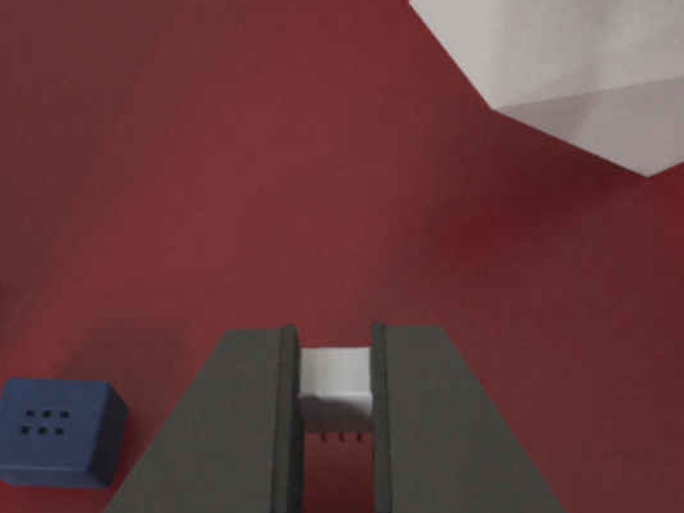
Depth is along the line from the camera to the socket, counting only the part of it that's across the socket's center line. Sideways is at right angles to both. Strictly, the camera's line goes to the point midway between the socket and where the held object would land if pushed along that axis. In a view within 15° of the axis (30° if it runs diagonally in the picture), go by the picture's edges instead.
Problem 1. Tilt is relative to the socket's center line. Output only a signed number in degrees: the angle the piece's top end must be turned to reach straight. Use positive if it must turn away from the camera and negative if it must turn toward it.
-2
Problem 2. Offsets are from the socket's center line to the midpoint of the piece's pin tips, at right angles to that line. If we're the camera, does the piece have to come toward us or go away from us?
away from us
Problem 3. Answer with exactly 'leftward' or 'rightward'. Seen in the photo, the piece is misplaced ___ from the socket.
rightward
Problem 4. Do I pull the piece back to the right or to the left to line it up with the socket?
left
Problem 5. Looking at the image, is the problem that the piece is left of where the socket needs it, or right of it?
It's right of it.
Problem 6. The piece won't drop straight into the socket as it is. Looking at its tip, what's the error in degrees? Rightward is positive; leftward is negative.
+2°
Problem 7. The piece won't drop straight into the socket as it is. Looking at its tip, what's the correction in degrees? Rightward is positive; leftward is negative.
-2°
